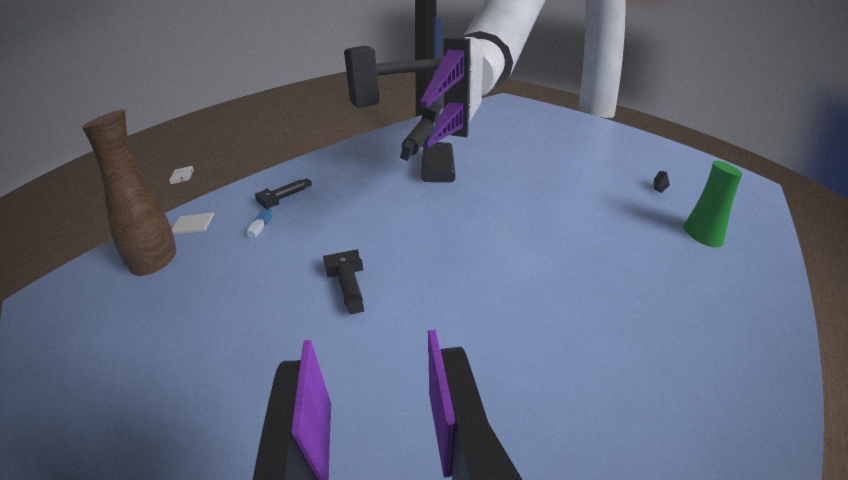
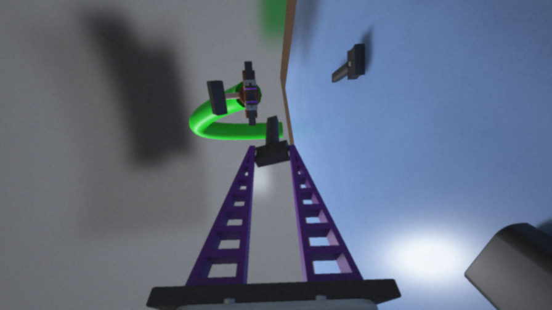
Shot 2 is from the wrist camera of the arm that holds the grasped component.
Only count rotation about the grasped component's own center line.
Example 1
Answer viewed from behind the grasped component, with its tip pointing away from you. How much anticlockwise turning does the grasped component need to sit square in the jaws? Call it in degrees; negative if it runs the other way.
-18
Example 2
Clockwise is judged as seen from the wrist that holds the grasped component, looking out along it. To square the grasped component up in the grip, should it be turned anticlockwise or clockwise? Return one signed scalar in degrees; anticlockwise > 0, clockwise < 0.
-18
